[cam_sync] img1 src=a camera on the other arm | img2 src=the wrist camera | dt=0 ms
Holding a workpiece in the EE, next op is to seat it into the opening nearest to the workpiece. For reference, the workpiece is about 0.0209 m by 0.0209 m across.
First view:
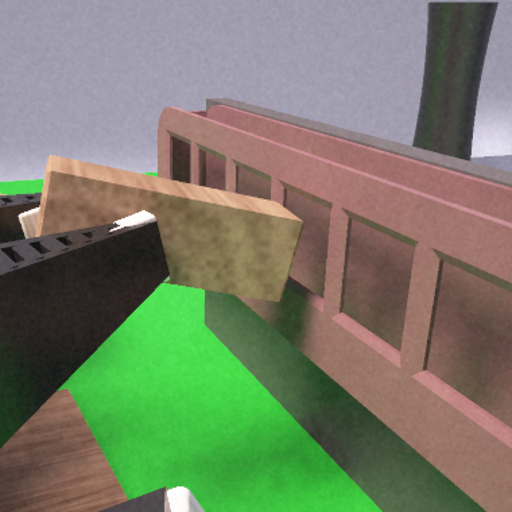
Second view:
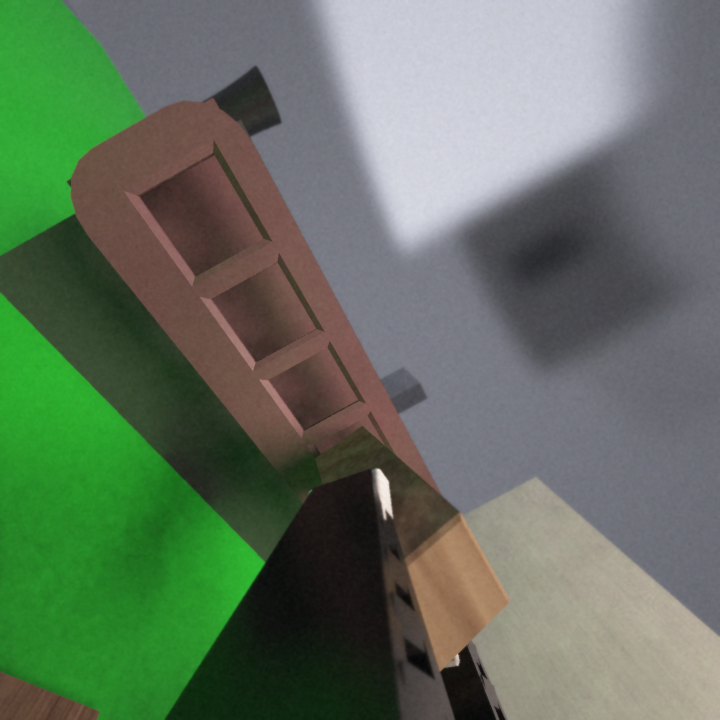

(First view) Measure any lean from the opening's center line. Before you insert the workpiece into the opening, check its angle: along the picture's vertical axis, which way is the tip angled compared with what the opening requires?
Down
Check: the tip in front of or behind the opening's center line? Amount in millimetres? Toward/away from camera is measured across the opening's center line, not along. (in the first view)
behind, 1.1 mm
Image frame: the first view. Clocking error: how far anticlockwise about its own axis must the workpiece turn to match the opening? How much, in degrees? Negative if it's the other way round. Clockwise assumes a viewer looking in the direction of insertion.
0
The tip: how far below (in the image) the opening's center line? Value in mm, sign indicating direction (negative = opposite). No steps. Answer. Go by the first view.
1.2
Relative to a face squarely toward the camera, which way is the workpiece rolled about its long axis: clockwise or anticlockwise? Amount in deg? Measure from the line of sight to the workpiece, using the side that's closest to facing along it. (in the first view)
clockwise, 13°
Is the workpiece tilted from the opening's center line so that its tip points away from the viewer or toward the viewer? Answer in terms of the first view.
toward
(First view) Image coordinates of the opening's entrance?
(299, 243)
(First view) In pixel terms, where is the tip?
(280, 250)
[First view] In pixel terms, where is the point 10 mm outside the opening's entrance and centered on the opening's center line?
(264, 247)
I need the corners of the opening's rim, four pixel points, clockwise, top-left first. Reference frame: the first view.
(280, 187), (327, 209), (319, 302), (276, 272)
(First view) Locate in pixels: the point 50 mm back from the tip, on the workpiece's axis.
(87, 214)
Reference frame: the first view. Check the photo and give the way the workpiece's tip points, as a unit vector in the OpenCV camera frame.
[0.95, 0.15, 0.27]
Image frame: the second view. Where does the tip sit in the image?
(352, 463)
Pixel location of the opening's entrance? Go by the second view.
(355, 454)
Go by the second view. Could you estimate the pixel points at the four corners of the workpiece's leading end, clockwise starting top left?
(317, 458), (361, 428), (385, 468), (344, 498)
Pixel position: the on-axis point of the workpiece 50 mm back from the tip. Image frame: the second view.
(412, 556)
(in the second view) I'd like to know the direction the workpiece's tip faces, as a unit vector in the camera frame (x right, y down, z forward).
[-0.27, -0.03, 0.96]
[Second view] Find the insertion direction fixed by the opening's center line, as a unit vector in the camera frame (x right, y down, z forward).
[-0.15, -0.30, 0.94]
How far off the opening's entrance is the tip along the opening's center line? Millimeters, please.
5.2 mm
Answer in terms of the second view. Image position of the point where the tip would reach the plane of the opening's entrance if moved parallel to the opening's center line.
(351, 455)
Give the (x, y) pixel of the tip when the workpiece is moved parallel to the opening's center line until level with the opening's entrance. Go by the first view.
(298, 248)
